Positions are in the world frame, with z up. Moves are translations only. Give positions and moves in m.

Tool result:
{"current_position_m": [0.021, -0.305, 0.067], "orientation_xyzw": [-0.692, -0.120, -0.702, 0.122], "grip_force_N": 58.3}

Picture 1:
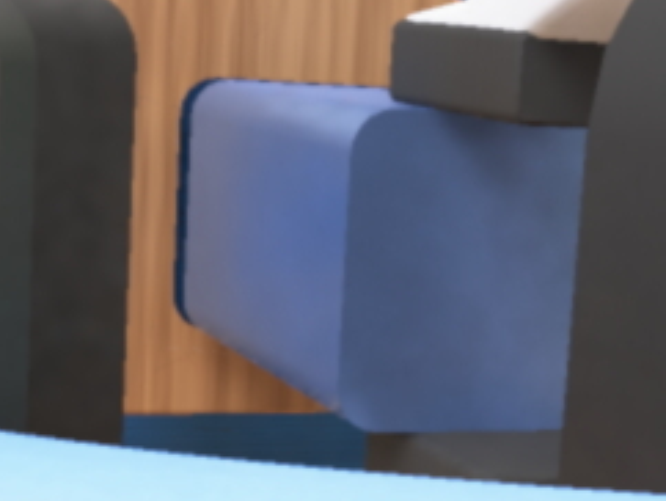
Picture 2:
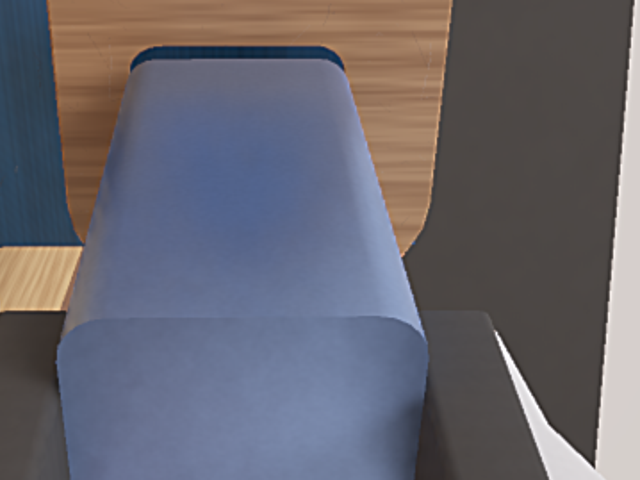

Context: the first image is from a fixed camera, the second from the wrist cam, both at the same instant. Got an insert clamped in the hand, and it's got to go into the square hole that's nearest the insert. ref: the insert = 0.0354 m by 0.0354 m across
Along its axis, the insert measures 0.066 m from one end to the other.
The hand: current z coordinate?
0.067 m

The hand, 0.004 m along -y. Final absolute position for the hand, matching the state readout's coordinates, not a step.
[0.021, -0.309, 0.067]

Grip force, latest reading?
58.3 N
